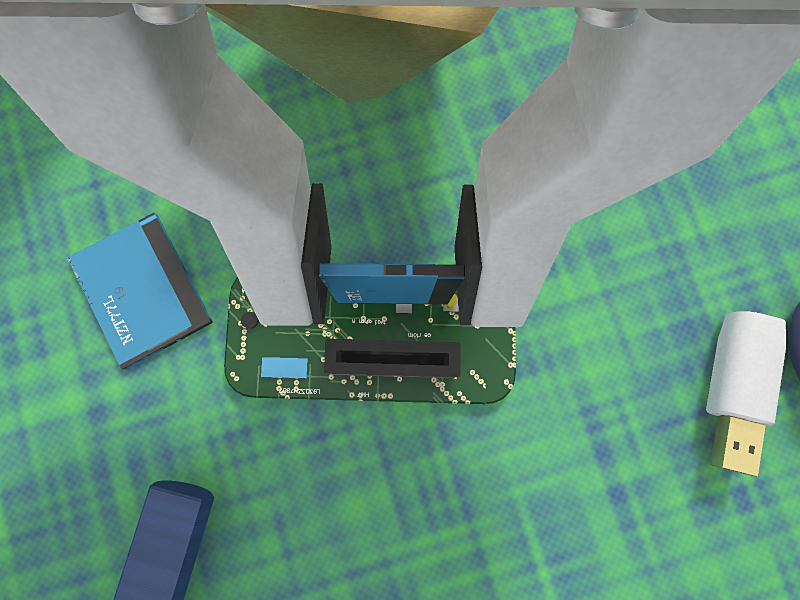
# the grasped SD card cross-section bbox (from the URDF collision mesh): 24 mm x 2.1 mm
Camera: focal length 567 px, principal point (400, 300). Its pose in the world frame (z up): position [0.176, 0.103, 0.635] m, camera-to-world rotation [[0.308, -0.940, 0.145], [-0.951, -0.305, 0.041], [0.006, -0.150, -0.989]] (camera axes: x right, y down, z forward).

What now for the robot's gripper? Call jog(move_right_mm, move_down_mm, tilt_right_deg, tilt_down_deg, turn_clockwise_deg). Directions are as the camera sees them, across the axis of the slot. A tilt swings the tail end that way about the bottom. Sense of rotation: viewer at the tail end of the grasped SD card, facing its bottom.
jog(-0.1, 12.8, 0, 0, 1)
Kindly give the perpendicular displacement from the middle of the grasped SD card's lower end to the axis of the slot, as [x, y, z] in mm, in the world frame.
[-12.2, -3.8, 0.0]
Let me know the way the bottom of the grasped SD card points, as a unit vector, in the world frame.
[0.00, 0.00, -1.00]
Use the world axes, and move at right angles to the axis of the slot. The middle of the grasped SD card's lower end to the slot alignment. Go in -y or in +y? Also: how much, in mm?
-y, 4 mm
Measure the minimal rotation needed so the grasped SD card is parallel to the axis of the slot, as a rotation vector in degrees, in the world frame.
[0, 0, 0]
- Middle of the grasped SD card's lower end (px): (393, 299)
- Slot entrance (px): (392, 357)
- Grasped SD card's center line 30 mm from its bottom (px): (392, 272)
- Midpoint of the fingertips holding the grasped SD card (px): (392, 284)
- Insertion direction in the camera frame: [-0.01, 0.15, 0.99]
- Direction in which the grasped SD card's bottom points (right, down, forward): [-0.01, 0.15, 0.99]
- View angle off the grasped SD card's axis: 9°
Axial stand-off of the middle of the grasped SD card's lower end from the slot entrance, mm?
Can't tell exactly from nearly end-on: about 0 to 7 mm. A look from the side would help.
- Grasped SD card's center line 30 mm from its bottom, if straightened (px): (392, 272)
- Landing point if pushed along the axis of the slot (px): (393, 299)
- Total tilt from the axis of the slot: 0°
